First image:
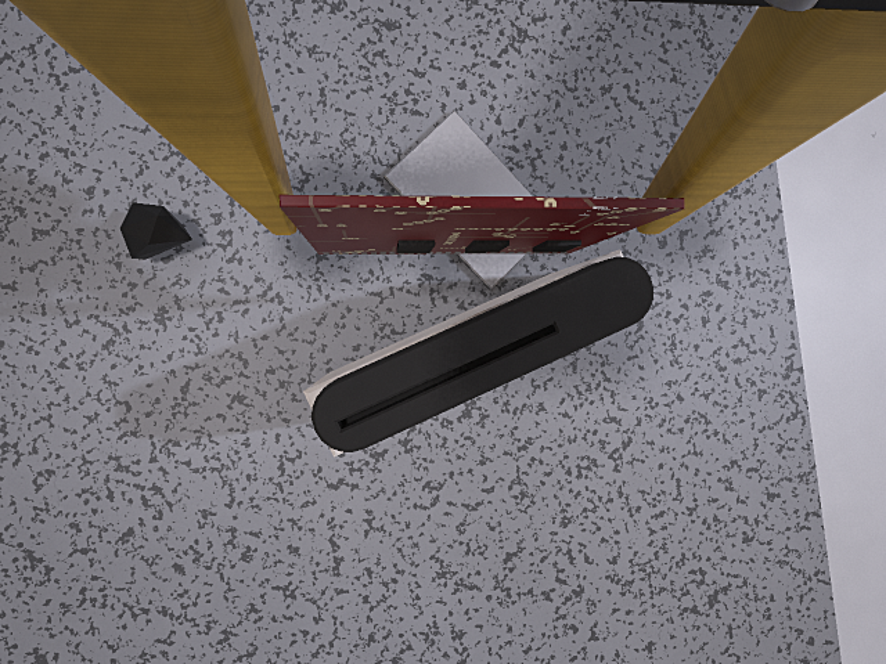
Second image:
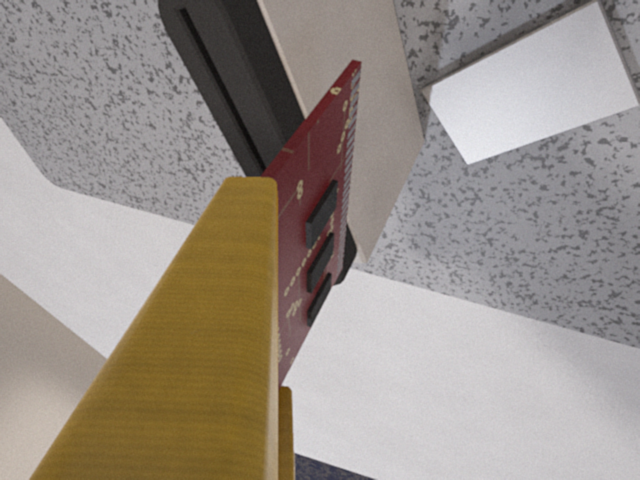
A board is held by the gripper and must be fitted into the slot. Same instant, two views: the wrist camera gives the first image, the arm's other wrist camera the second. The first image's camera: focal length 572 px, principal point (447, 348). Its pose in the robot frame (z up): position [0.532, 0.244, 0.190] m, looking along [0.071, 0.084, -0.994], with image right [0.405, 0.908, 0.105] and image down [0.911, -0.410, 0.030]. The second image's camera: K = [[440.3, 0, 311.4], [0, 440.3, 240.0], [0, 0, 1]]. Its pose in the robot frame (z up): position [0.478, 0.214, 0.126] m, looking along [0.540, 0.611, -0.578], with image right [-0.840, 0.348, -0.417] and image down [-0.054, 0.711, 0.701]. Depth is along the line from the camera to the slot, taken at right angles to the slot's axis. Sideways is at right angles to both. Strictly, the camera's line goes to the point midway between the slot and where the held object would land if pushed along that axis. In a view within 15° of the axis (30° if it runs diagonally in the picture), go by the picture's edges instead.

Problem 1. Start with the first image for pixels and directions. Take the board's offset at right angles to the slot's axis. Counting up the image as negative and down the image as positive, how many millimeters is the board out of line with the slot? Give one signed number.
-28.4 mm

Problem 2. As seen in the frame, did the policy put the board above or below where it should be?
Above
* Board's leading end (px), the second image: (346, 188)
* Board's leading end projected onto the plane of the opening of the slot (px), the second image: (359, 166)
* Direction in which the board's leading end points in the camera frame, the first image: [-0.12, -0.04, 0.99]
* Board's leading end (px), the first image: (447, 250)
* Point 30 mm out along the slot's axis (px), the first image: (466, 388)
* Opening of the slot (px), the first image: (449, 376)

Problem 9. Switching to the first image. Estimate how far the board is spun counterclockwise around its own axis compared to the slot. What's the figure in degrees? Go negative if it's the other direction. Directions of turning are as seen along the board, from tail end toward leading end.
-23

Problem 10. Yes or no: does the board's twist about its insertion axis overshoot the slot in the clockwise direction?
Yes
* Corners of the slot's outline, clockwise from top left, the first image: (339, 421), (552, 324), (555, 332), (342, 429)
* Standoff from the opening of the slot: 7.3 mm
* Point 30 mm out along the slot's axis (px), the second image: (165, 221)
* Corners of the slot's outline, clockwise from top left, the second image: (178, 13), (185, 10), (292, 221), (286, 221)
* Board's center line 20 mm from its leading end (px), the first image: (460, 236)
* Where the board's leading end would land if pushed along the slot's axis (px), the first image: (444, 254)
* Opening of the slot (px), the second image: (244, 134)
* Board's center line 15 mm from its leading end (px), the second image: (315, 240)

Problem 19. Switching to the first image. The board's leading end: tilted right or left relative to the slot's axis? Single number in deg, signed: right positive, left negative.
-1

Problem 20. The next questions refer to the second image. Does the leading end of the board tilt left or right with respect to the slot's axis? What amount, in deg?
0°
